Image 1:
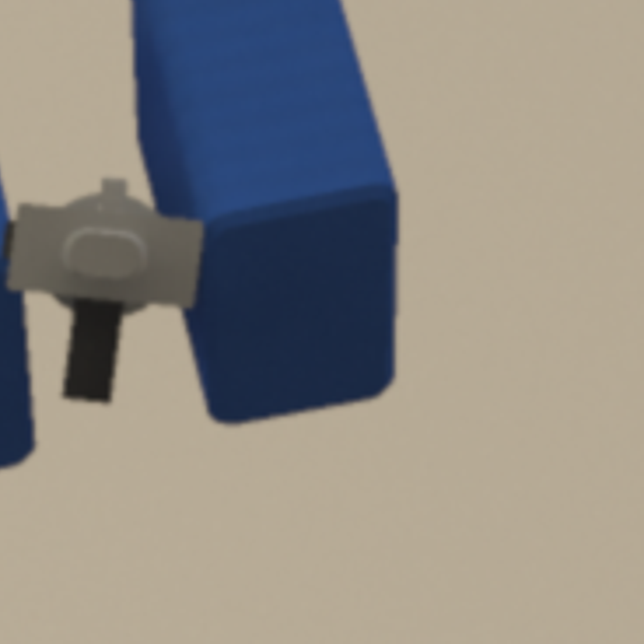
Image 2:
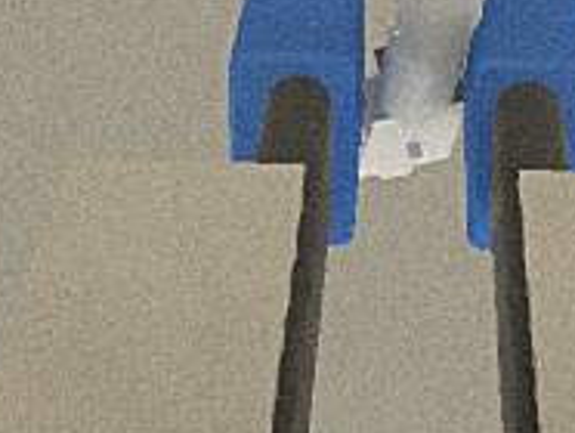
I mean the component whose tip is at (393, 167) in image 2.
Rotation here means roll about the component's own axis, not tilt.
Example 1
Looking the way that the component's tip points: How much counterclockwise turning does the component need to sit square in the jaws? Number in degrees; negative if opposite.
-17

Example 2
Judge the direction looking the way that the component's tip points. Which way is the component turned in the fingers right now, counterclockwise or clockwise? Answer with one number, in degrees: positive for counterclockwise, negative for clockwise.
17

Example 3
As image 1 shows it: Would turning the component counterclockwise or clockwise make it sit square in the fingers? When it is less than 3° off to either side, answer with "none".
counterclockwise
